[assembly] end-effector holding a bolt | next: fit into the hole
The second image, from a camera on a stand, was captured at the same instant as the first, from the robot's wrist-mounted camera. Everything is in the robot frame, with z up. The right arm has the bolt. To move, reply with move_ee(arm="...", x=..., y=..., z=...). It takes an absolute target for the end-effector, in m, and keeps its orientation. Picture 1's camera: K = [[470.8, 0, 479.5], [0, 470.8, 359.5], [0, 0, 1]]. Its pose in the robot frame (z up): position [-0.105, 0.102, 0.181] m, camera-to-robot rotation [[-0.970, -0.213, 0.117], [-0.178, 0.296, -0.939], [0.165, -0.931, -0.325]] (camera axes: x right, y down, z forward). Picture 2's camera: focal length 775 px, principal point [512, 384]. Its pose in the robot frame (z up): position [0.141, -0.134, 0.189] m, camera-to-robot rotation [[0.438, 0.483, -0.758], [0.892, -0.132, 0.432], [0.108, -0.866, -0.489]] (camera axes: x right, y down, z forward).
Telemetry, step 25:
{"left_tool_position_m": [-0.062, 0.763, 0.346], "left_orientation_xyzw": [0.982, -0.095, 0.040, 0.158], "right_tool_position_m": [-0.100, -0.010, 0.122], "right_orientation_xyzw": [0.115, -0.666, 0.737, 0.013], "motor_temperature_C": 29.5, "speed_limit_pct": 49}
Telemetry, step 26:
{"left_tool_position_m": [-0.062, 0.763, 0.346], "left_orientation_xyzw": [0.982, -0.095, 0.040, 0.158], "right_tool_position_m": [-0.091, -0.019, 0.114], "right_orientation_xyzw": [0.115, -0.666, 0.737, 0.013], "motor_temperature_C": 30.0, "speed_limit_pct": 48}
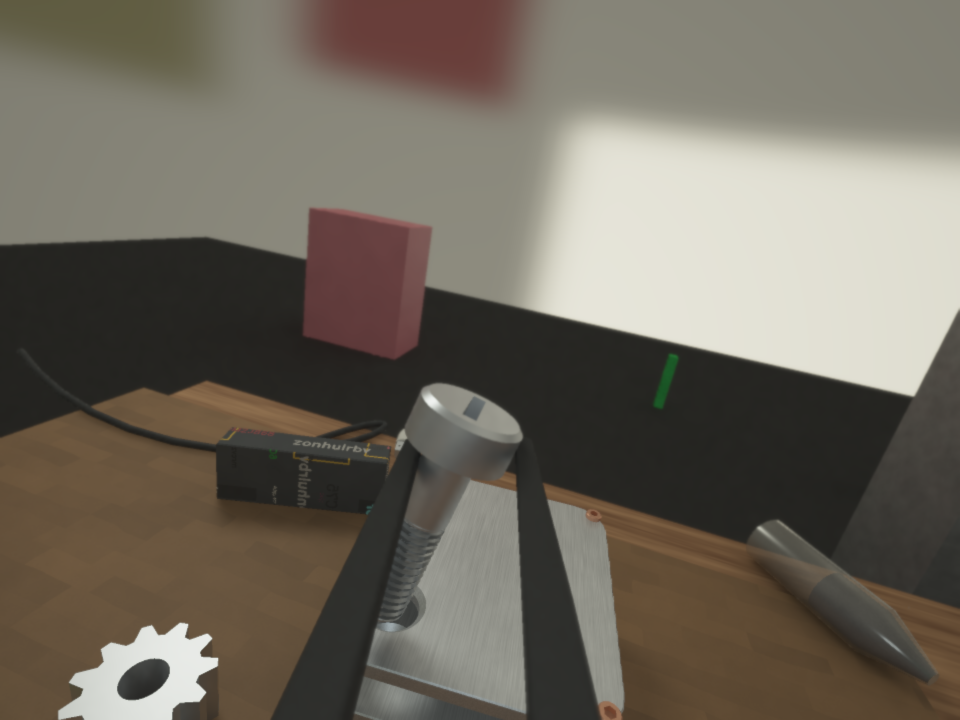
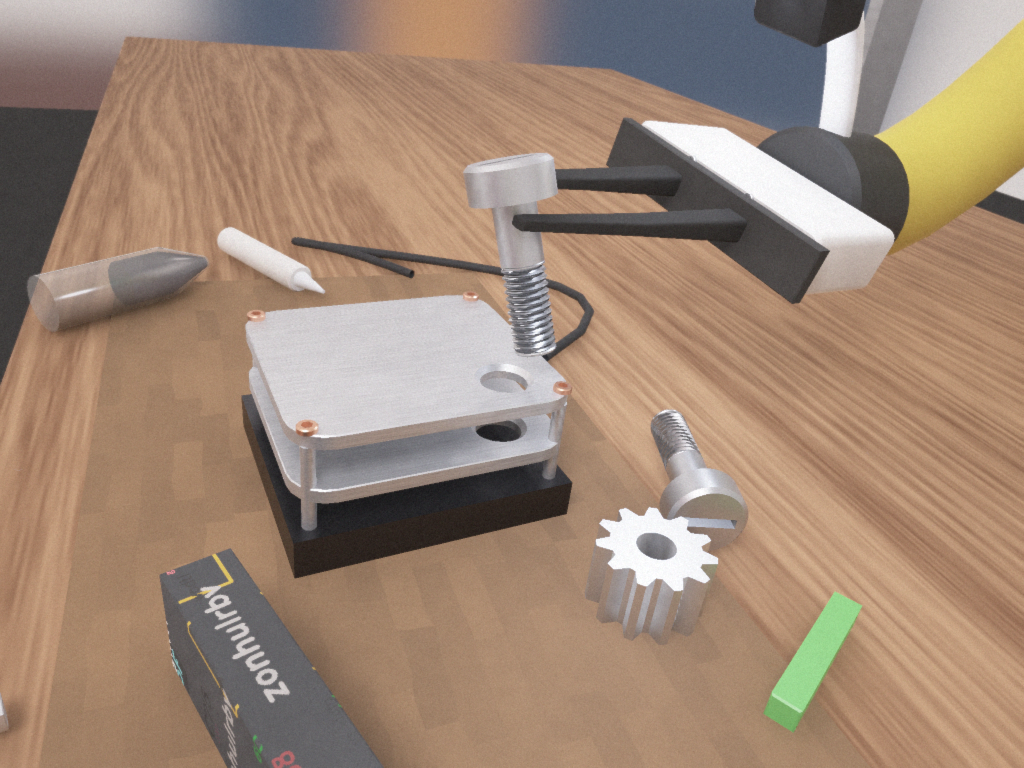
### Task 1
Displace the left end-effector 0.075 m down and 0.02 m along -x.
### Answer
move_ee(arm="left", x=-0.082, y=0.763, z=0.271)

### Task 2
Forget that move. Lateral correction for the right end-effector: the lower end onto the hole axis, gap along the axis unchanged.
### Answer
move_ee(arm="right", x=-0.093, y=-0.029, z=0.114)

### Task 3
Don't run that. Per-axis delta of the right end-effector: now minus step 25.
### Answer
[0.009, -0.009, -0.008]

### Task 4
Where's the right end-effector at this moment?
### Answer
[-0.091, -0.019, 0.114]
